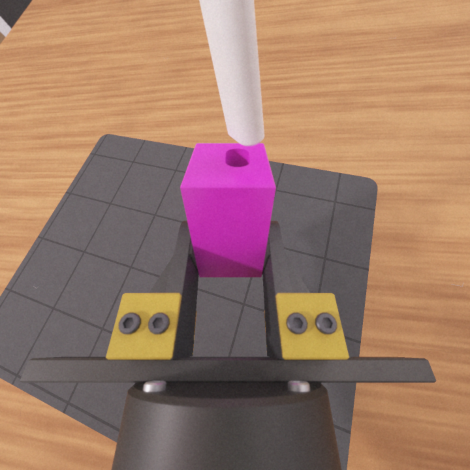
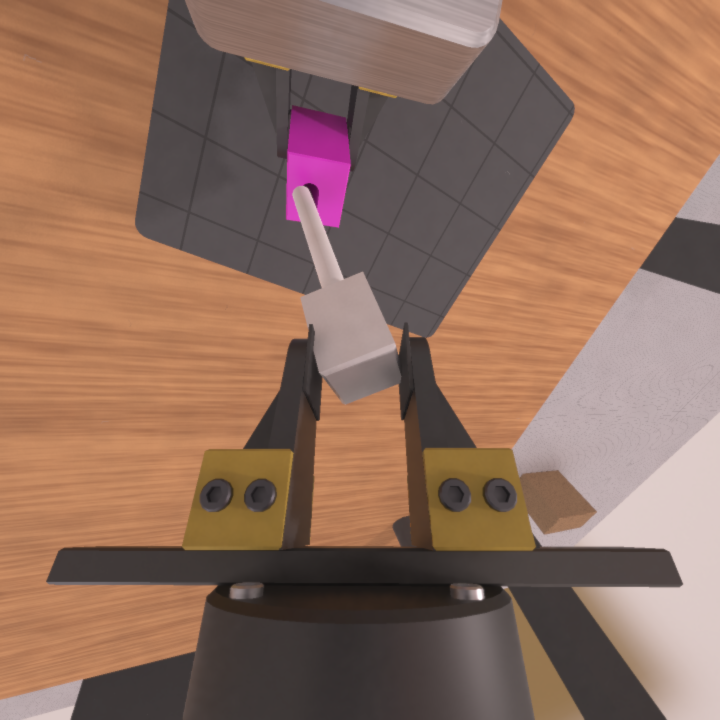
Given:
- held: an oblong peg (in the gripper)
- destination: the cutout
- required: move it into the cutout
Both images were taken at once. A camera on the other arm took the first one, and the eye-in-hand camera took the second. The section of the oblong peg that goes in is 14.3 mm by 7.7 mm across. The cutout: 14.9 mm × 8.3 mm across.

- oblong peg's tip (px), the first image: x=245, y=136
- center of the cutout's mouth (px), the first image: x=237, y=157
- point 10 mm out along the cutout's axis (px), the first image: x=237, y=125
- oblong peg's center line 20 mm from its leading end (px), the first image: x=232, y=50
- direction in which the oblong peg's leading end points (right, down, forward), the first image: [0.19, 0.61, 0.77]
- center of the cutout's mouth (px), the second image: x=309, y=198
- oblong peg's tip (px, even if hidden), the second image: x=304, y=201
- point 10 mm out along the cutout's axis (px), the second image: x=309, y=211
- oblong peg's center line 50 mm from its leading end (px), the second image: x=328, y=271
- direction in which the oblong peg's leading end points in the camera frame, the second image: [-0.28, -0.78, 0.56]
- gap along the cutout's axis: 8 mm
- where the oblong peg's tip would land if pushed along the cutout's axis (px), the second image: x=304, y=191
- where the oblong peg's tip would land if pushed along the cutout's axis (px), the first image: x=244, y=161
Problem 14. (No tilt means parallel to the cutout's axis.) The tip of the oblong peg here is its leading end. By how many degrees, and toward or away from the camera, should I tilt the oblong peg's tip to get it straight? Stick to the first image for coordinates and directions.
8 degrees, toward the camera.
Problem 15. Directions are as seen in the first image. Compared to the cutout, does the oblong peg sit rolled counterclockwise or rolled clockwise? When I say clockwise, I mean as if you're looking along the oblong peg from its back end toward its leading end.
counterclockwise
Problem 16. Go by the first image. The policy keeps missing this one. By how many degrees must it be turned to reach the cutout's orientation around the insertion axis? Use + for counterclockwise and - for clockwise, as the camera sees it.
-27°
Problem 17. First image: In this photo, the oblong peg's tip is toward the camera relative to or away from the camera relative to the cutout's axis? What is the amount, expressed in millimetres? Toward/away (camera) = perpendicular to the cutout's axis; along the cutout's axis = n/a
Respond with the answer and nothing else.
toward, 3 mm
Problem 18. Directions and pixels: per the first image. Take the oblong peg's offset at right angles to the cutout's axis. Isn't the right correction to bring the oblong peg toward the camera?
No
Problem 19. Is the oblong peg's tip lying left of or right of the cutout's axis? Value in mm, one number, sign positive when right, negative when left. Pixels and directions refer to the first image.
3
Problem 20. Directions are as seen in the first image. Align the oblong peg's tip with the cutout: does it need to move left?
yes
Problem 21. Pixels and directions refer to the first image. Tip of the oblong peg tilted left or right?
Right
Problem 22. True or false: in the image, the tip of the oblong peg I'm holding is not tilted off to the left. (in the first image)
True
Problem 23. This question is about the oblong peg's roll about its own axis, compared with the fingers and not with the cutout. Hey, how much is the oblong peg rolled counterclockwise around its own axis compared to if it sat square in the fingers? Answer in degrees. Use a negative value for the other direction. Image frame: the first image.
14
